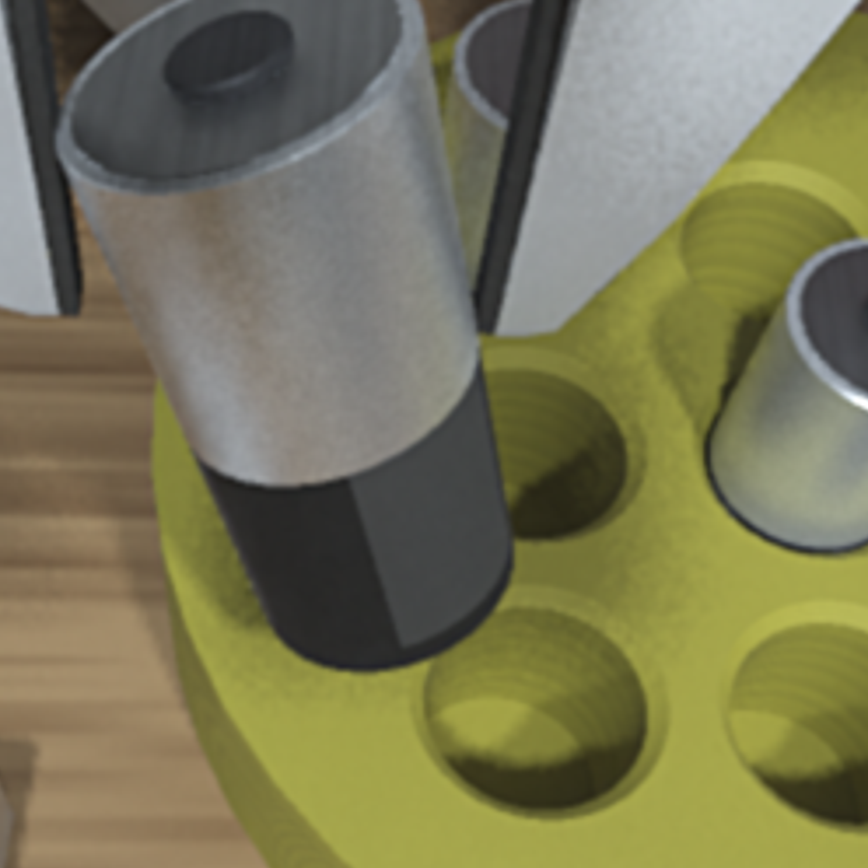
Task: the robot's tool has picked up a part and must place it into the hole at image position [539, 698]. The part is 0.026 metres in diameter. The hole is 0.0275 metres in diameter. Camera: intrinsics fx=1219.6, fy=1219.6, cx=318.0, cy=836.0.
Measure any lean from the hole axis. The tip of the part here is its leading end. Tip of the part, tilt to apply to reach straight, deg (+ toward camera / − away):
-4°
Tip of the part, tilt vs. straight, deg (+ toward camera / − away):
4°
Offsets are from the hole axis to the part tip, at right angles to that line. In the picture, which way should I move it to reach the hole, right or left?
right
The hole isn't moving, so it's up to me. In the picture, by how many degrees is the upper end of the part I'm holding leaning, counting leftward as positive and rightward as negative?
20°
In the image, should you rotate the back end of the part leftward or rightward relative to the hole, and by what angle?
Rightward, 20°
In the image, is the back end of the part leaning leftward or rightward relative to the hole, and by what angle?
Leftward, 20°
